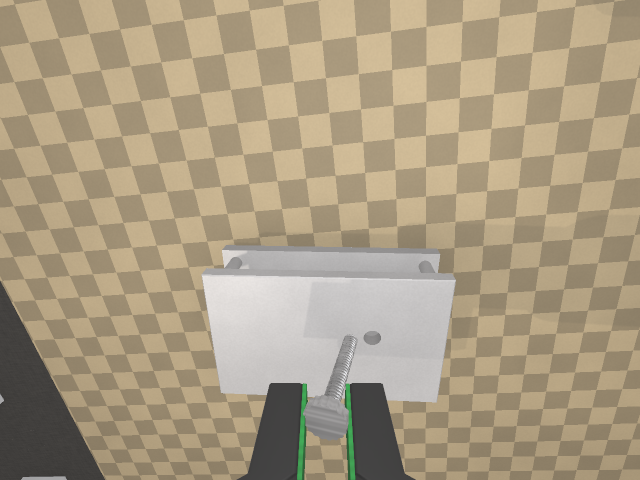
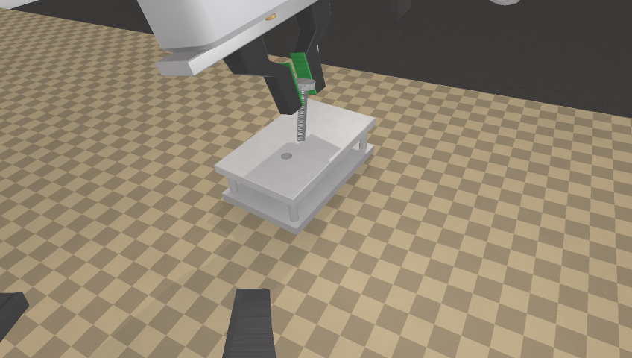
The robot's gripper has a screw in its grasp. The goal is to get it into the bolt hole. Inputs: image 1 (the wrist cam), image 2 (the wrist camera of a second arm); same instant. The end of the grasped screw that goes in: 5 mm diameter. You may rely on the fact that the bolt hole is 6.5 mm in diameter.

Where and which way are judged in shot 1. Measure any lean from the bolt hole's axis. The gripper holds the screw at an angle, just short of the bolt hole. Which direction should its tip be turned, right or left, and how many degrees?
Left, 12 degrees

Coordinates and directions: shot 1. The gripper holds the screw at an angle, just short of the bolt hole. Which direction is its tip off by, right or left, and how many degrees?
Right, 12 degrees

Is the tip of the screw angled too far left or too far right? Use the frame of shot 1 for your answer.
Too far right

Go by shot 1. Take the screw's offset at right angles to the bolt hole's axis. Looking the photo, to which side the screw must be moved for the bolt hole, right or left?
Right

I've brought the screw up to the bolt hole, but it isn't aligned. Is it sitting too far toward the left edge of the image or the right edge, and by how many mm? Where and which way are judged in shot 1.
The left edge, 8 mm

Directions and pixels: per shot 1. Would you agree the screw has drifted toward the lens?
Yes

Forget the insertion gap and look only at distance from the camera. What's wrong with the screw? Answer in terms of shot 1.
Too close to the camera.

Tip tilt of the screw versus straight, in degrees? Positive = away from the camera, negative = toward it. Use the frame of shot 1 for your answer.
+2°

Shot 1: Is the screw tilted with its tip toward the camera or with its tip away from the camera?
It's tilted 2° with its tip away from the camera.

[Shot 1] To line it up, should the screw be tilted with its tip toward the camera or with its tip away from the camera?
Tilt it 2° with its tip toward the camera.
